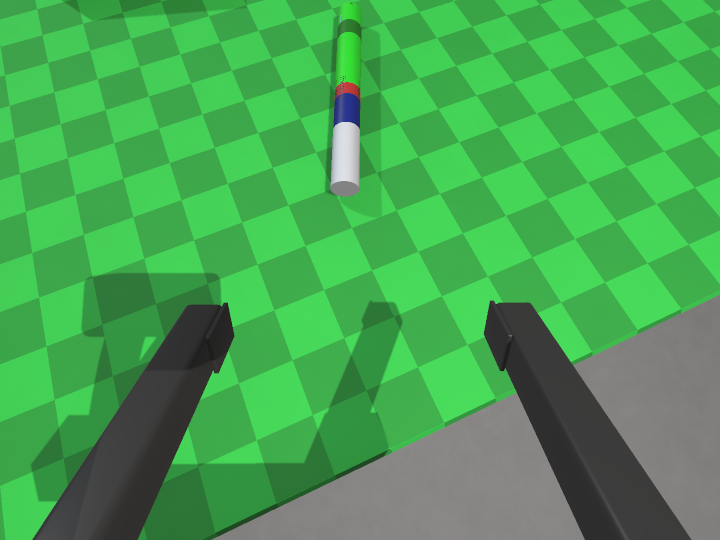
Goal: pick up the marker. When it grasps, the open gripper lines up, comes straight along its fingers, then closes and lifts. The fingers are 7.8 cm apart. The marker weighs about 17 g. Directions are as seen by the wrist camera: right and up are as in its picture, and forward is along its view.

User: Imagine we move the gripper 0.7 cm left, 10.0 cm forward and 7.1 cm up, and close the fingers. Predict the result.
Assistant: It's held firmly, and lifts cleanly.

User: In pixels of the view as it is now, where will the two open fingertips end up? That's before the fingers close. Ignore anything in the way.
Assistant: (276, 170) and (415, 169)
